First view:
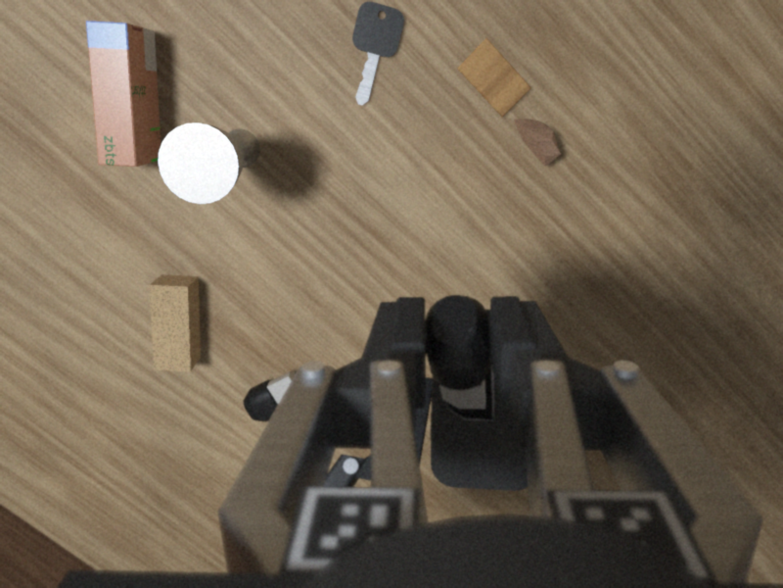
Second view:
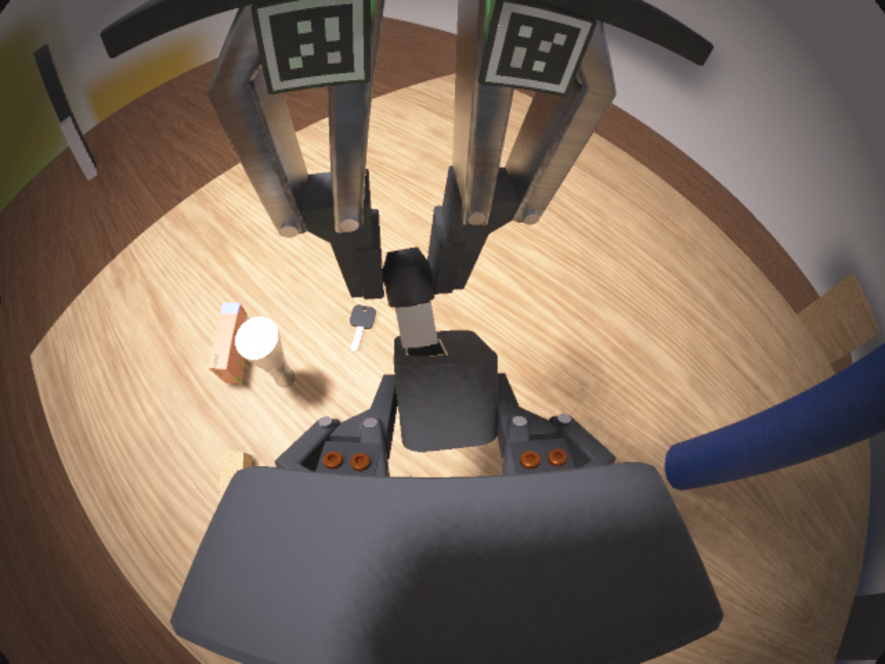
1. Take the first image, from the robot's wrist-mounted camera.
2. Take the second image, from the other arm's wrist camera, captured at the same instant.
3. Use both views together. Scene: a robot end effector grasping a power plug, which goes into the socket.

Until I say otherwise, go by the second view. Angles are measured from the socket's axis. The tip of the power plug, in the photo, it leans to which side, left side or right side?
right
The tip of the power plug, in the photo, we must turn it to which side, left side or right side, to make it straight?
left
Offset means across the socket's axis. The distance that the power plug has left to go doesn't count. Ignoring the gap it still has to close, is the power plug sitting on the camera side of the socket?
No
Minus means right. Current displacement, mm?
2.0 mm
